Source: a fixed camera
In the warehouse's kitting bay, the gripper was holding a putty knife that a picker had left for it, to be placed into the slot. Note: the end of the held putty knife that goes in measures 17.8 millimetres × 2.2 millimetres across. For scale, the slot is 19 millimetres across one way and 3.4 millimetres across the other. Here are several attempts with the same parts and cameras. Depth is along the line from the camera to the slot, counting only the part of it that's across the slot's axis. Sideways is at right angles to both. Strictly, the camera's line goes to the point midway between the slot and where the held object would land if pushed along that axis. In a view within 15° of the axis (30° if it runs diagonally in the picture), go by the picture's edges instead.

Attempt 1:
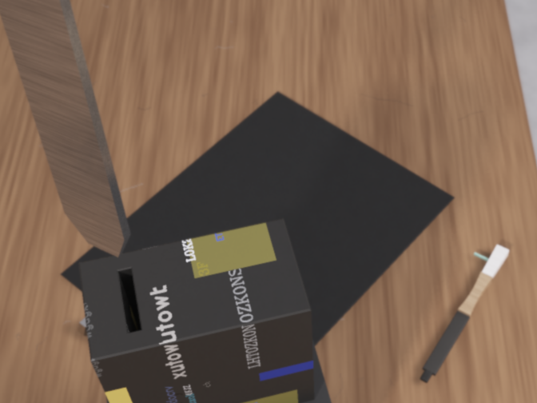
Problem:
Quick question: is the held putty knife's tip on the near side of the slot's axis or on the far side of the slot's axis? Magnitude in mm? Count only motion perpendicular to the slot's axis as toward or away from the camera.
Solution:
1.2 mm to the near side
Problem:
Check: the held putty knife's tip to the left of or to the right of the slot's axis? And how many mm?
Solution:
1.5 mm left
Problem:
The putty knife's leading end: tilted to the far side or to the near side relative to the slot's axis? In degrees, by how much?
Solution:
10 degrees to the near side
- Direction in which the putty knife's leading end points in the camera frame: [0.05, 0.72, 0.70]
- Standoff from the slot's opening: 24.6 mm

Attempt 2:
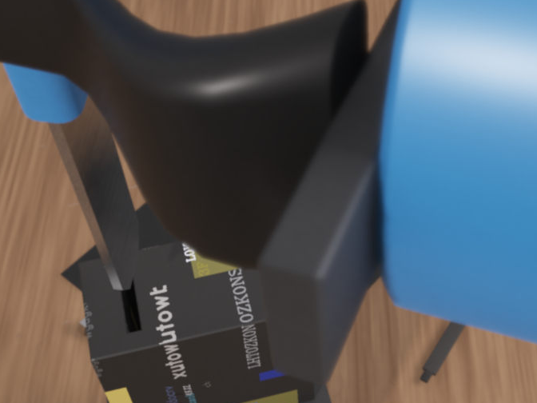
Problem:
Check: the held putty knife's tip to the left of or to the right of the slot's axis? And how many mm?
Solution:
2.7 mm right
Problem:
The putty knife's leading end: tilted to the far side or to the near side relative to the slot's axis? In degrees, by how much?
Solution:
6 degrees to the far side
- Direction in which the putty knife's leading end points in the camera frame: [-0.02, 0.50, 0.87]
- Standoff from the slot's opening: 11.1 mm
